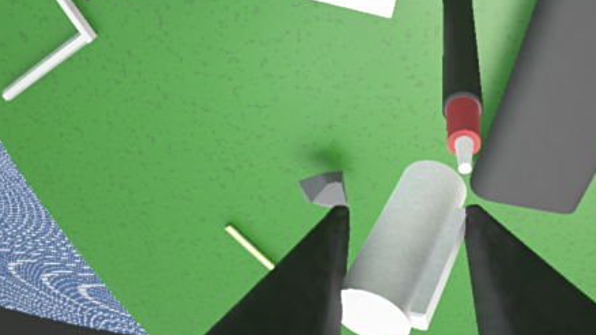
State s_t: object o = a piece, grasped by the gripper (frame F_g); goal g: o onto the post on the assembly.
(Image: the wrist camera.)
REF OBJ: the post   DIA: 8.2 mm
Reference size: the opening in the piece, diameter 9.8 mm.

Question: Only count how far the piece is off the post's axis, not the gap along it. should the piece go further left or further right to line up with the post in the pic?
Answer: further right
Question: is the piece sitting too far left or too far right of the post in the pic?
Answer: too far left
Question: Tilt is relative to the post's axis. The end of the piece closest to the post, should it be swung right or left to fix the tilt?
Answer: It should be swung left.
